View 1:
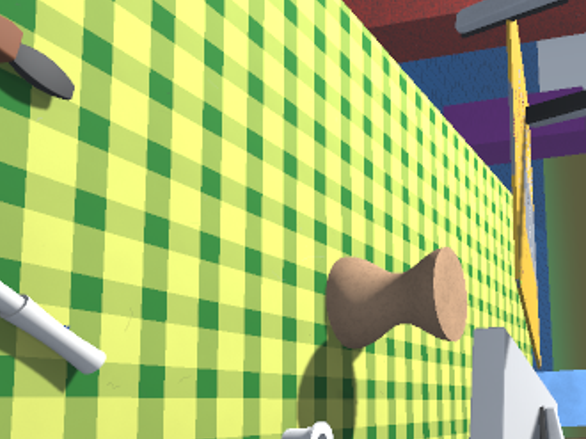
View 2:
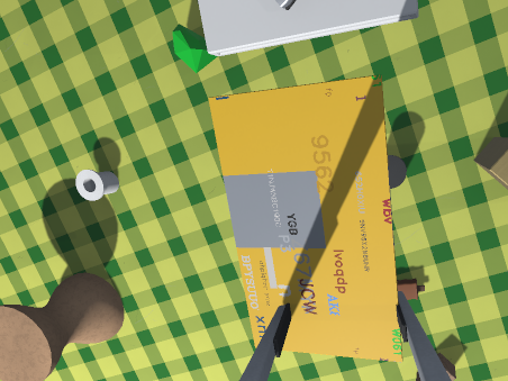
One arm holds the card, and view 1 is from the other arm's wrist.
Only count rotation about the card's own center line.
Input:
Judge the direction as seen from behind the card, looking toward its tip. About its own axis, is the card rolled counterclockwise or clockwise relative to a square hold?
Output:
Counterclockwise

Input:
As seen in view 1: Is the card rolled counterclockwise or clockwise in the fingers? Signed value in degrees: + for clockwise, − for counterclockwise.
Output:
20.1
